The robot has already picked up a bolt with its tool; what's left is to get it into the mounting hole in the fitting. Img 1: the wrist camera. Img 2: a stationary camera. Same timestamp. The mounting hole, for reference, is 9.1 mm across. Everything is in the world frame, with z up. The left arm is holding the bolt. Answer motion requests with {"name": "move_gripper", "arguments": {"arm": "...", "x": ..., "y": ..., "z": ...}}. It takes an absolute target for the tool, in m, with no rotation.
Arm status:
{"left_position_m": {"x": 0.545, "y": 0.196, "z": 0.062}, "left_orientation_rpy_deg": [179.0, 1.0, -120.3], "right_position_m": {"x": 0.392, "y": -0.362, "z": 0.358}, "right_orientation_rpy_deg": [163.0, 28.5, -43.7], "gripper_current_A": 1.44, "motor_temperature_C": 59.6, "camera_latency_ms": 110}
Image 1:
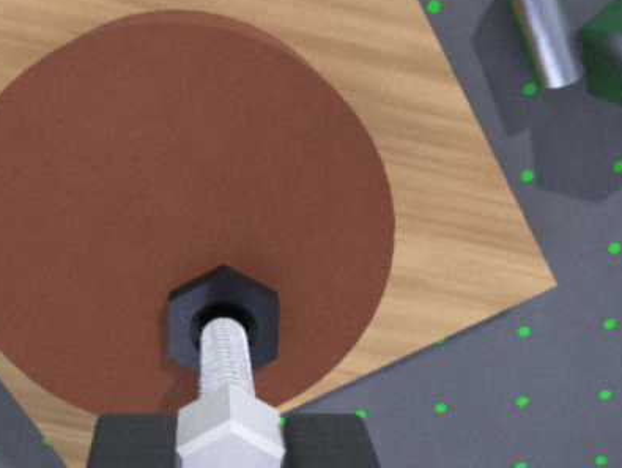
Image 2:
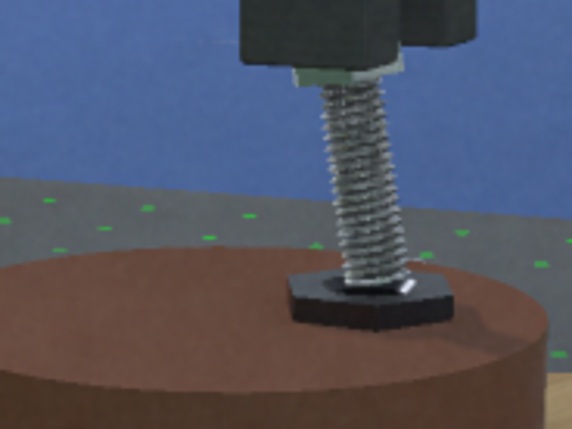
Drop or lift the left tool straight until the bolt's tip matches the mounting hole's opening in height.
{"name": "move_gripper", "arguments": {"arm": "left", "x": 0.545, "y": 0.196, "z": 0.061}}
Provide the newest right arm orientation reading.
[163.0, 28.5, -43.7]
